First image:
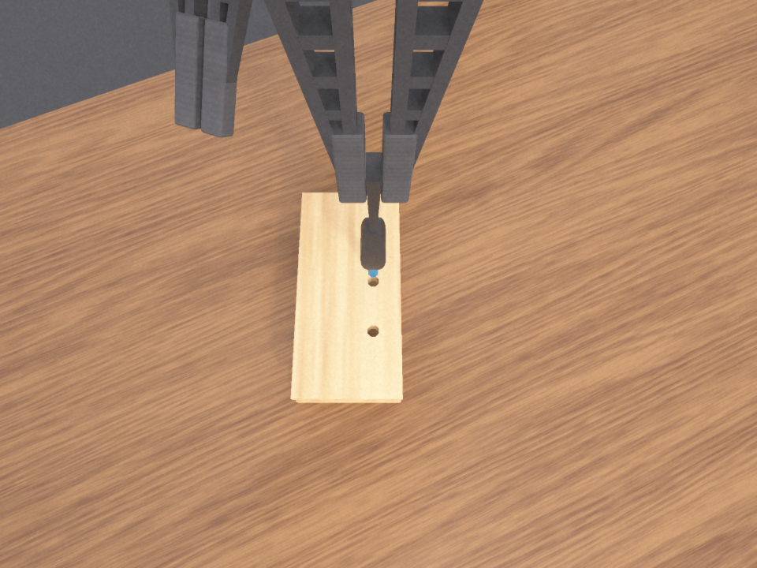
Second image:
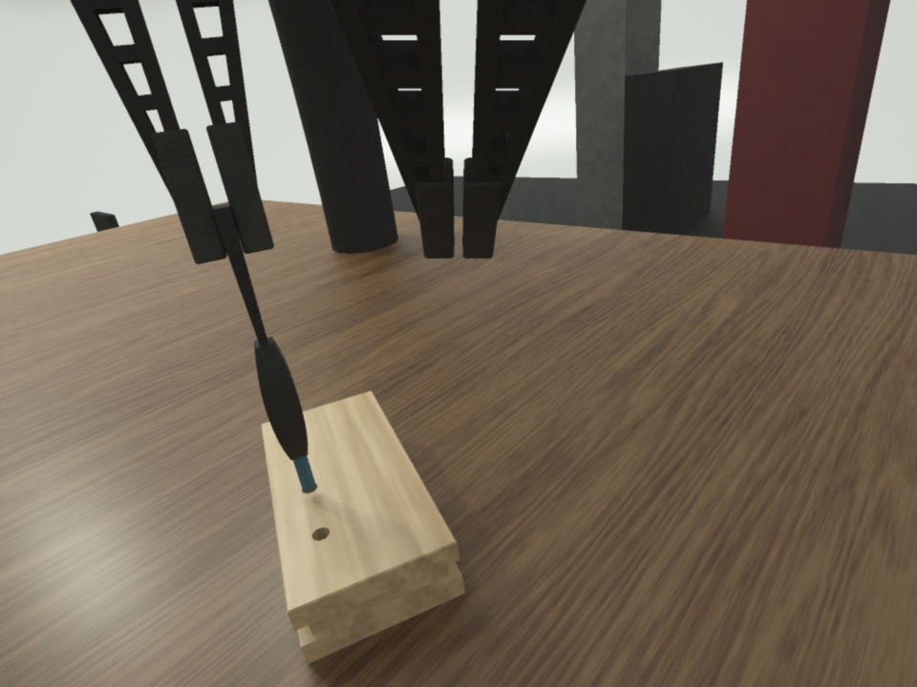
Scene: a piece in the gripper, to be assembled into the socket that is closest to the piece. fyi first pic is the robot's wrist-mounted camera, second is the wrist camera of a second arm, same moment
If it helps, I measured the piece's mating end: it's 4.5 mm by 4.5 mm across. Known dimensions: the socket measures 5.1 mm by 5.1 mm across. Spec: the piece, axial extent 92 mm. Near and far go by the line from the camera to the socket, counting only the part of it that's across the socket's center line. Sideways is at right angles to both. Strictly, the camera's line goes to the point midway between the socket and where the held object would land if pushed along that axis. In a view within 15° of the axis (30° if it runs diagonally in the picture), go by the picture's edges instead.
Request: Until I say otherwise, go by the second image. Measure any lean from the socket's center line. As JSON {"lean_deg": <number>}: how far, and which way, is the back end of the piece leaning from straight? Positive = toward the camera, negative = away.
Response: {"lean_deg": -2}
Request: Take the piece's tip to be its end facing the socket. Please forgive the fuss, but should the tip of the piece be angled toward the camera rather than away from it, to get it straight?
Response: No
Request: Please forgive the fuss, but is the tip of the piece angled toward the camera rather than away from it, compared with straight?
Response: Yes
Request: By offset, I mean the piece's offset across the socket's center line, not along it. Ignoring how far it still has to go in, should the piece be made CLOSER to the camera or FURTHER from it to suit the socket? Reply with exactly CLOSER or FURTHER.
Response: FURTHER
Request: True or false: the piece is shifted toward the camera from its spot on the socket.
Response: True
